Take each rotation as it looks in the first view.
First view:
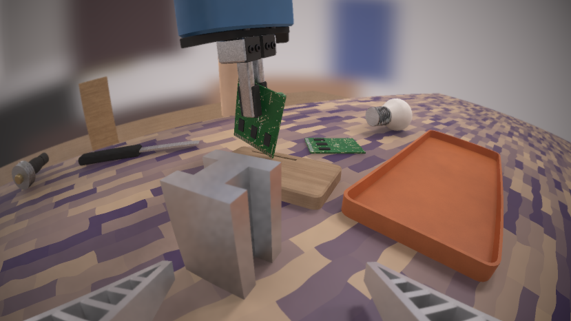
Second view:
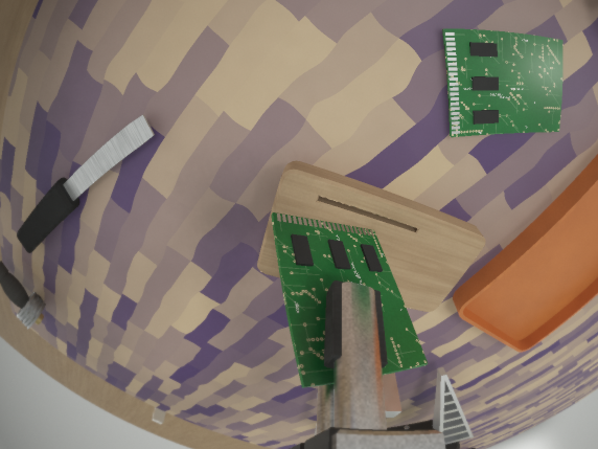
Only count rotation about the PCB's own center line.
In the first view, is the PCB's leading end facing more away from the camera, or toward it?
away
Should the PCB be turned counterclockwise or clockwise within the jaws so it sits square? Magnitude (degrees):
6° counterclockwise
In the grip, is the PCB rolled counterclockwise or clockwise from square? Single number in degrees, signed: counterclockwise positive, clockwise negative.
-6
